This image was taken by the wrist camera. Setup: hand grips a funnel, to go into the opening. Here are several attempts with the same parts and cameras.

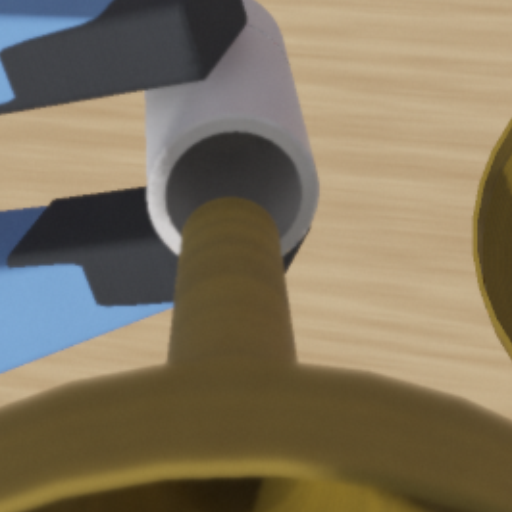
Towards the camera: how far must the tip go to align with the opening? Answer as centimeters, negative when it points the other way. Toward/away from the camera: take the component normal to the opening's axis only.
0.47
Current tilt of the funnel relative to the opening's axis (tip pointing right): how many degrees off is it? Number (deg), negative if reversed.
3
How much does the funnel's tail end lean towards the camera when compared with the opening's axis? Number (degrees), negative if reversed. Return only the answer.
0

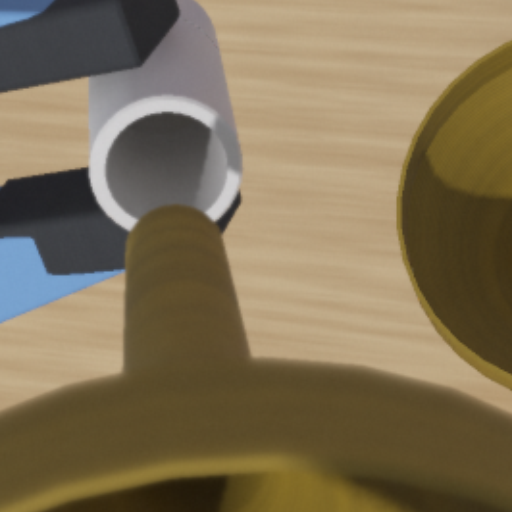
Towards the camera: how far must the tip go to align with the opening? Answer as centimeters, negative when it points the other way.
0.00
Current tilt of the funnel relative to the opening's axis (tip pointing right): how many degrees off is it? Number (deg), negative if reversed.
0
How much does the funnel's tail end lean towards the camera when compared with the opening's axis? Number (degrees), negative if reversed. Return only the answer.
0

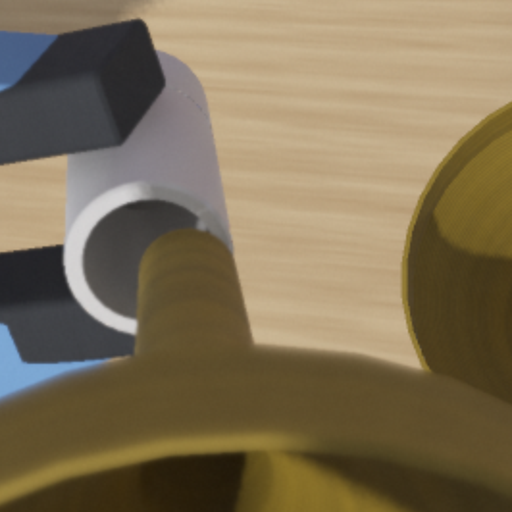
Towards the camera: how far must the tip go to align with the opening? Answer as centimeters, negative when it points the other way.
0.17
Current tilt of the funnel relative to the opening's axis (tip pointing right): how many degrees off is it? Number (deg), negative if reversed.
1
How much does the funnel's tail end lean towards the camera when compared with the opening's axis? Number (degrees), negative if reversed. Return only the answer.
2

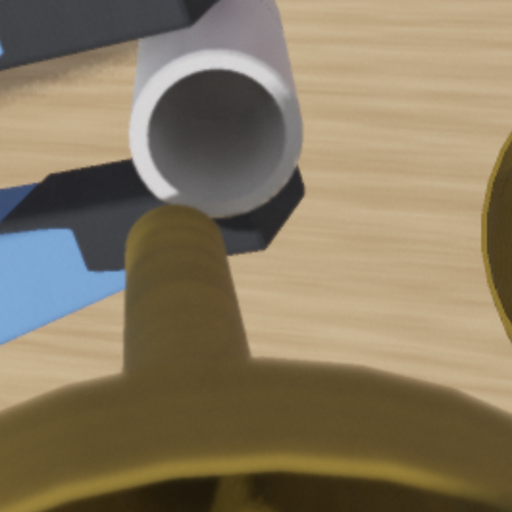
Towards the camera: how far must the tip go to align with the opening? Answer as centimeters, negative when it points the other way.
1.19
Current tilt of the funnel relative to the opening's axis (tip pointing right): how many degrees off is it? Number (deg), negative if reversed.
-3
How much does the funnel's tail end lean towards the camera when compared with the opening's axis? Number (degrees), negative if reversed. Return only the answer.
-4

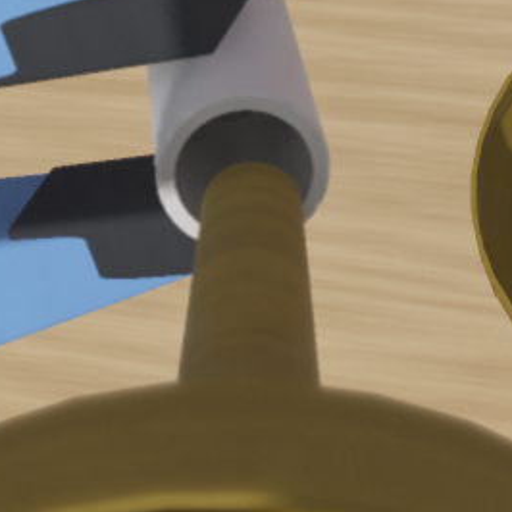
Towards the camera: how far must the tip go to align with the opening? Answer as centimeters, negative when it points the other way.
0.36
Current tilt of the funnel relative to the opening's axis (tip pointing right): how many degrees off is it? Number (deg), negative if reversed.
5

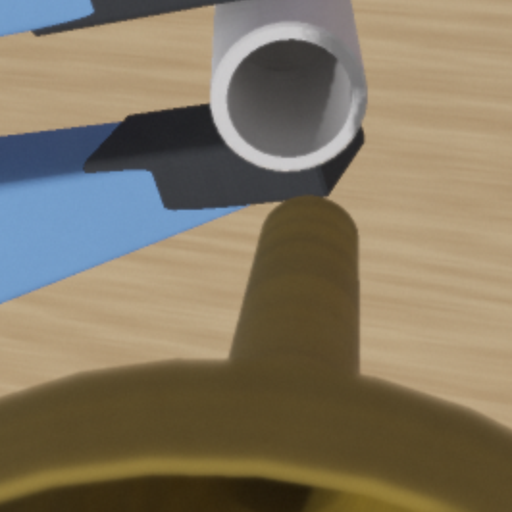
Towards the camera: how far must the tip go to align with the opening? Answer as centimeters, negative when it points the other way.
0.73
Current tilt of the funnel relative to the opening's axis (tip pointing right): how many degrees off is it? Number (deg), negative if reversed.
5

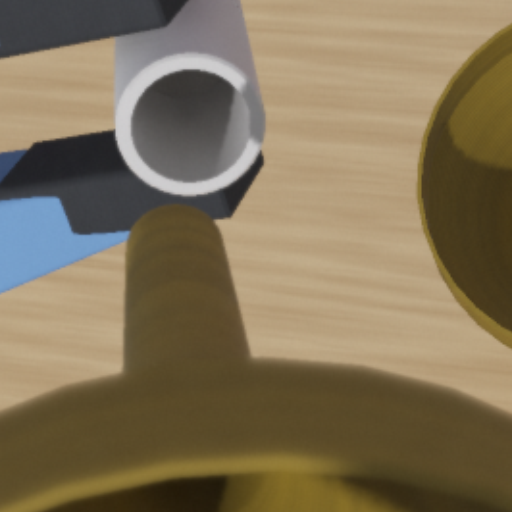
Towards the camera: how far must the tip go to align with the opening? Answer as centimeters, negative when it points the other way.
0.27
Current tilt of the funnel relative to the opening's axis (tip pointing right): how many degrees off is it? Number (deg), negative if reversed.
-1
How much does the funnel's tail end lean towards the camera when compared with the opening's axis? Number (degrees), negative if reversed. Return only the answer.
0

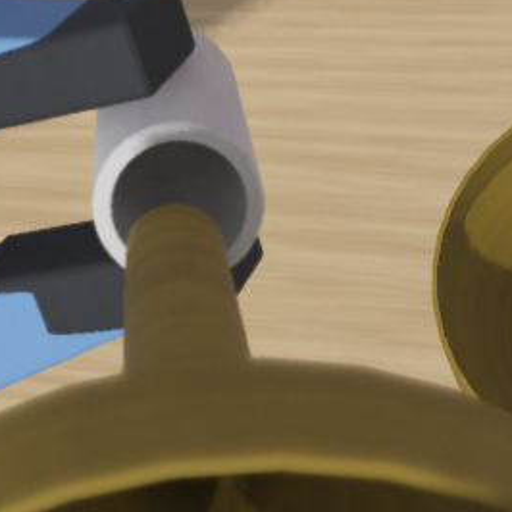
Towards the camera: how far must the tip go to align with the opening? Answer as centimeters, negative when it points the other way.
0.45
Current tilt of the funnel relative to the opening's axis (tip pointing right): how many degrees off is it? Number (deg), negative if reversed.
0
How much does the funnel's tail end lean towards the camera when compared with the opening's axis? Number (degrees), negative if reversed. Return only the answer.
-5
